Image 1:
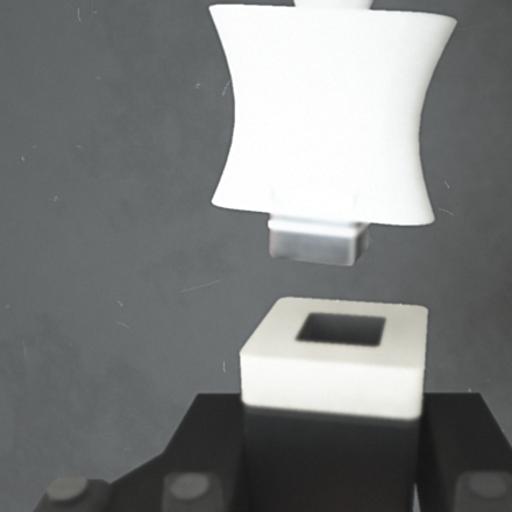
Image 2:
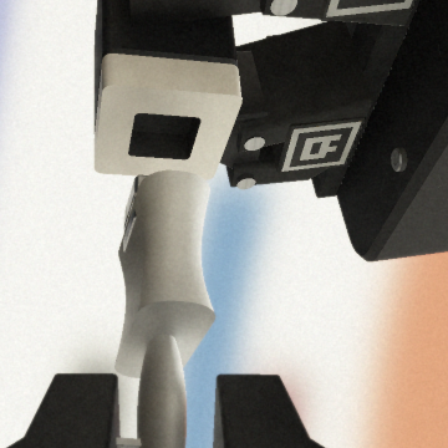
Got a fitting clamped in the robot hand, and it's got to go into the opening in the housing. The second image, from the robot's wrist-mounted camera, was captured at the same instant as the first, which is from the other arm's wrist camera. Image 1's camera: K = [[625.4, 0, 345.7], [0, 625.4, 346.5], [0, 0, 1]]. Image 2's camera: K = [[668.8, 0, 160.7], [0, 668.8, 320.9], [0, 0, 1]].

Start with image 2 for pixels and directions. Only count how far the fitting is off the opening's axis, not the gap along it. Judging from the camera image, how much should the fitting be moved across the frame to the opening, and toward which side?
1.1 mm toward the right

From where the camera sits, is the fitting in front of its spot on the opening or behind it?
behind

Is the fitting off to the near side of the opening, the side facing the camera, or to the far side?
far

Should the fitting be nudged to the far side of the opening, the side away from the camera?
No

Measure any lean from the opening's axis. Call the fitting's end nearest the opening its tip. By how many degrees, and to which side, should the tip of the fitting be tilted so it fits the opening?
2° to the left

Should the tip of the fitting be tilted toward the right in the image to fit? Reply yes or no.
no

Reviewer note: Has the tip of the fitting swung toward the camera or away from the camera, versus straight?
The tip has swung 3° away from the camera.

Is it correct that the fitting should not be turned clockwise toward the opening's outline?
Yes
